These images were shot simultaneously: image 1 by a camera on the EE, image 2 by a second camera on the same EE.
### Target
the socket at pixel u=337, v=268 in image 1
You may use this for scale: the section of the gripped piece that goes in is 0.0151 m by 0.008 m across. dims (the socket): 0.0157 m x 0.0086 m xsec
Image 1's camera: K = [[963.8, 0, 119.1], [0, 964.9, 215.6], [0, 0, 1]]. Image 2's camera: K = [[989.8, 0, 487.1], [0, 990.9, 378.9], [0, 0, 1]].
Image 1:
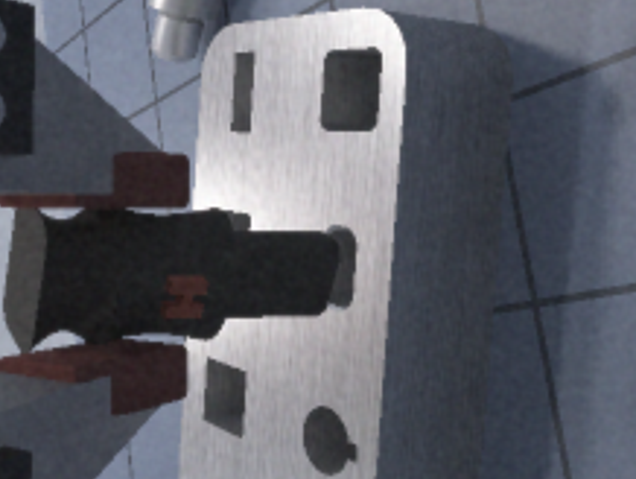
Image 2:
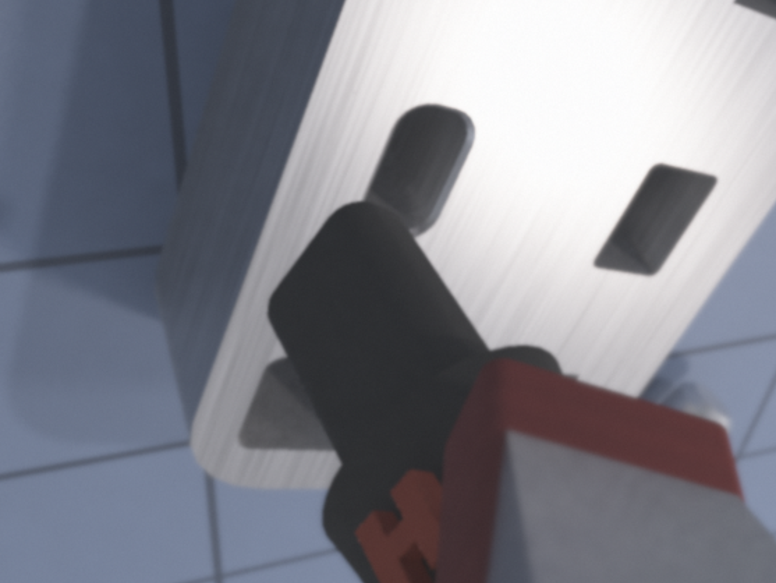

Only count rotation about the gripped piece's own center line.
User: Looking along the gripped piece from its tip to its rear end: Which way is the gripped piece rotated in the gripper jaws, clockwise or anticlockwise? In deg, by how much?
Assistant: 21 degrees anticlockwise
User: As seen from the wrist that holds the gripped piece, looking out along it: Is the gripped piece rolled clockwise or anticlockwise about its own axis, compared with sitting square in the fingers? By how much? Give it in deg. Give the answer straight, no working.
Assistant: 21 degrees clockwise
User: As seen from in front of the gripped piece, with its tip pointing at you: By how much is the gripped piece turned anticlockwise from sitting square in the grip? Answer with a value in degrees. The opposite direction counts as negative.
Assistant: 21
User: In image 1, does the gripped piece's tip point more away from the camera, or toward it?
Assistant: Away
